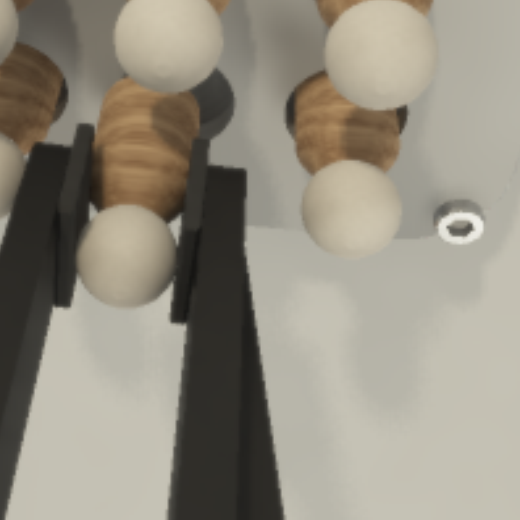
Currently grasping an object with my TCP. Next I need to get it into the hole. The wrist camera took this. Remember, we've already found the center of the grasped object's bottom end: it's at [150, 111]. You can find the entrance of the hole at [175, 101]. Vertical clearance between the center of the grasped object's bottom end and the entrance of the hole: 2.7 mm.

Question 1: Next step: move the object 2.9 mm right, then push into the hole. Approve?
Yes. It's already straight, so go ahead.
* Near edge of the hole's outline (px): [183, 53]
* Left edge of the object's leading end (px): [106, 104]
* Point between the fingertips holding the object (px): [138, 180]
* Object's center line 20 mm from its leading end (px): [132, 220]
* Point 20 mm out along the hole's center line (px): [160, 208]
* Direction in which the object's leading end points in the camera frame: [0.14, -0.63, 0.76]
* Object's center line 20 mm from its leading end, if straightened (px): [132, 220]
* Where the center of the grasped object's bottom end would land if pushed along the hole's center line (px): [153, 98]
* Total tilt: 0°
